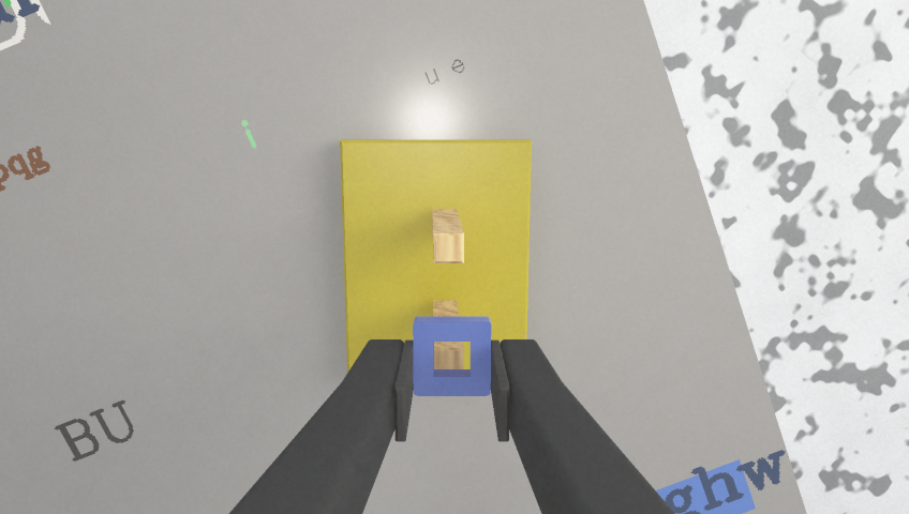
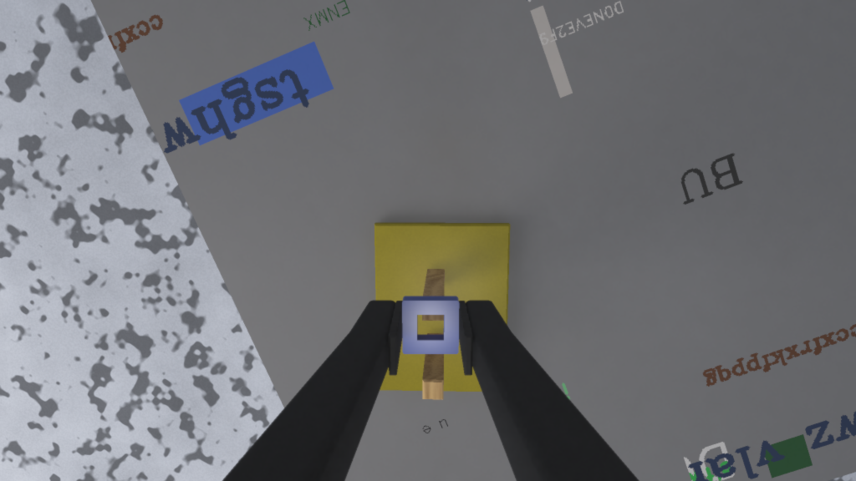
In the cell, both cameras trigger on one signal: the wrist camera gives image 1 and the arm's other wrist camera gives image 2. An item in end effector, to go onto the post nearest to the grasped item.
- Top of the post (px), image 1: (448, 363)
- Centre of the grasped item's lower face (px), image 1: (452, 352)
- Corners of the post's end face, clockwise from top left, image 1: (436, 351), (461, 351), (461, 374), (436, 374)
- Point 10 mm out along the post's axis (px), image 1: (450, 379)
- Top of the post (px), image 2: (433, 310)
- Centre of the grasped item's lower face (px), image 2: (430, 322)
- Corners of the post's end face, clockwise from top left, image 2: (423, 302), (442, 302), (441, 319), (424, 319)
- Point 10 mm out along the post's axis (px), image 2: (432, 321)
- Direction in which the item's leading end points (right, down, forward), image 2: [0.00, -0.18, 0.98]
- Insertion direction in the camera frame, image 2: [0.03, -0.17, 0.98]
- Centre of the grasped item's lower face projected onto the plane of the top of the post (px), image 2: (430, 320)
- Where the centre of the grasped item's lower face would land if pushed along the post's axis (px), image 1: (451, 349)

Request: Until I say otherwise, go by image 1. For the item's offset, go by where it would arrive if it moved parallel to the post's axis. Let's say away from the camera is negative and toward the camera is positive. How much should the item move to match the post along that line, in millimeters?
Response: -3 mm

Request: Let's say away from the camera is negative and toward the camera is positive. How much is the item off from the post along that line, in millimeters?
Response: +3 mm

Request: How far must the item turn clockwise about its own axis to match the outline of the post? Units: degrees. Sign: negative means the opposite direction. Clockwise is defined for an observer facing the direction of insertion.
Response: 0.0

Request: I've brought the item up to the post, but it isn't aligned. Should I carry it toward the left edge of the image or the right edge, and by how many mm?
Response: The left edge, 1 mm

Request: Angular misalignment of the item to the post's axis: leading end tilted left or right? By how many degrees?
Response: Right, 1.8°

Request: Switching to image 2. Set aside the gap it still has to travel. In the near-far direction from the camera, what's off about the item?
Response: It's too far from the camera.
